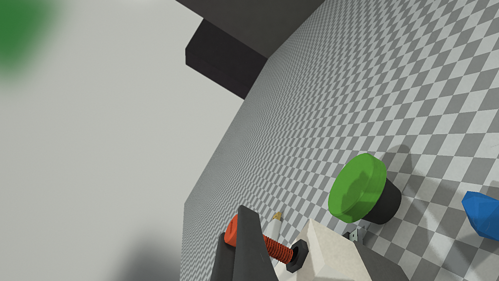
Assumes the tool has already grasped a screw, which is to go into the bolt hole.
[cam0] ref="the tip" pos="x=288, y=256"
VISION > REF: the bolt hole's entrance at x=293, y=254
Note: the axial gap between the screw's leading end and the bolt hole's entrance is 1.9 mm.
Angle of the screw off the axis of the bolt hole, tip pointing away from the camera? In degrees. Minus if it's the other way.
2
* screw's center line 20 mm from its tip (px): x=254, y=239
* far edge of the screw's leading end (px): x=286, y=255
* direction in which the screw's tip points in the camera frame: [0.85, 0.49, 0.18]
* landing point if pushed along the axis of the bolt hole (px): x=292, y=258
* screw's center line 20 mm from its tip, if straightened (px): x=254, y=238
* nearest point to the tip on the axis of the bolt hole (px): x=290, y=252
